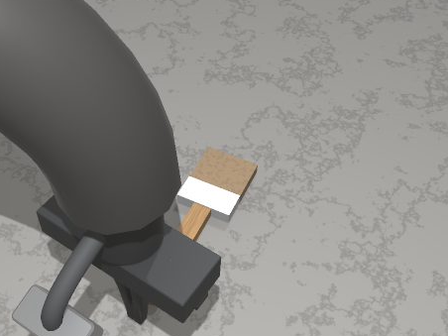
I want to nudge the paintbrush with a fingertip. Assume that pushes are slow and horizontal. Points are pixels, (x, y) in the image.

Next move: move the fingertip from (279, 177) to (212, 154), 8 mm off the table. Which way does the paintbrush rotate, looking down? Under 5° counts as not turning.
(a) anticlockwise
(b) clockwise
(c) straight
a
